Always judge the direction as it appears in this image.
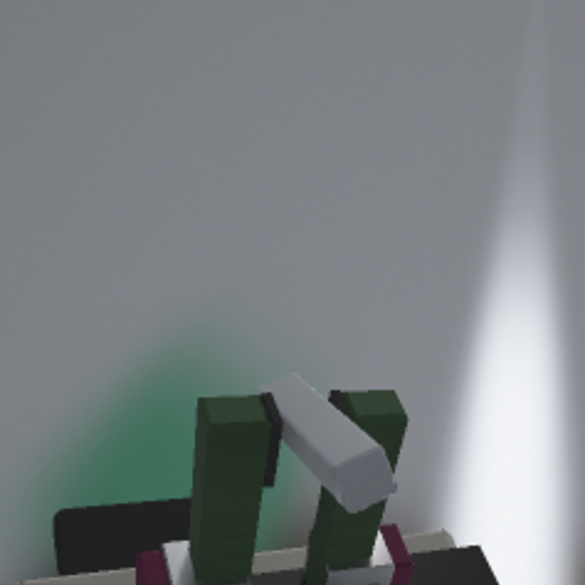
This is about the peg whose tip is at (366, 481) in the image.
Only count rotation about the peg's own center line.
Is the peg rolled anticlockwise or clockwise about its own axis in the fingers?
anticlockwise
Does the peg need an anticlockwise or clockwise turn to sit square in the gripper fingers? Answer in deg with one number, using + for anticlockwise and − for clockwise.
-21
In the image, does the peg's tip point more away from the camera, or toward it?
toward
